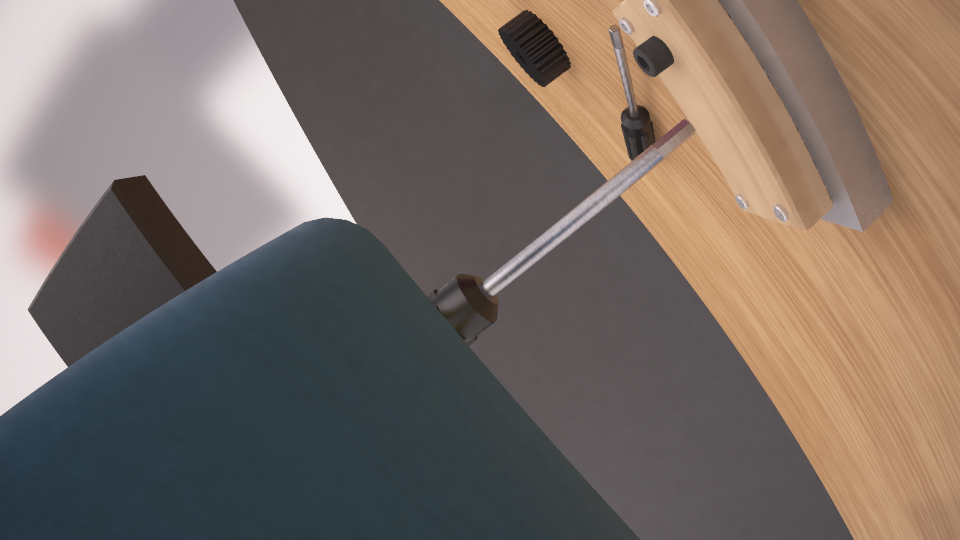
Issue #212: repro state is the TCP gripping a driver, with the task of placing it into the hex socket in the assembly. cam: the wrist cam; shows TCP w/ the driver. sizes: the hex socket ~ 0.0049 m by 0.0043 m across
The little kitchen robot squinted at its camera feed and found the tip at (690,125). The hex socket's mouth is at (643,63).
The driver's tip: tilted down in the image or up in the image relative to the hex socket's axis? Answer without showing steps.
up

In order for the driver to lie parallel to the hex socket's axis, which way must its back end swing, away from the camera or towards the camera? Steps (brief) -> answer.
If it were straight, the driver would be seen about 69° from end-on
It's seen about 76° from end-on
Its back end leans 76 - 69 = 7° away from the camera, so its tip points towards the camera
Answer: towards

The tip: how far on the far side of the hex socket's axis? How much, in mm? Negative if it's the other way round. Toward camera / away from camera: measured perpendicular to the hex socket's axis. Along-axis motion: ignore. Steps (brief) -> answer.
Tip at (690,125), hex socket at (643,63)
Gap along the axis ≈ 2.9 mm
Pushed straight in, it lands at (699,118)
Its miss has a component of 11.3 px towards the camera
Scale that way ≈ 1.5 px/mm
Offset = 11.3 / 1.5 = 7.5 mm
Answer: -7.5

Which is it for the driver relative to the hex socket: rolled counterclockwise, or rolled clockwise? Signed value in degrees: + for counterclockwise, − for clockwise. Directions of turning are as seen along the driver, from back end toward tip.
-1

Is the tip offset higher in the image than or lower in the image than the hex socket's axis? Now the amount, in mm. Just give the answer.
17.8 mm lower
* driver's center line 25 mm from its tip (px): (606,193)
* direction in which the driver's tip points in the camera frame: [0.74, -0.61, -0.28]
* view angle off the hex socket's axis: 69°
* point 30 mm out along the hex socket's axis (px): (546,136)
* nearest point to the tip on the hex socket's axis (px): (634,70)
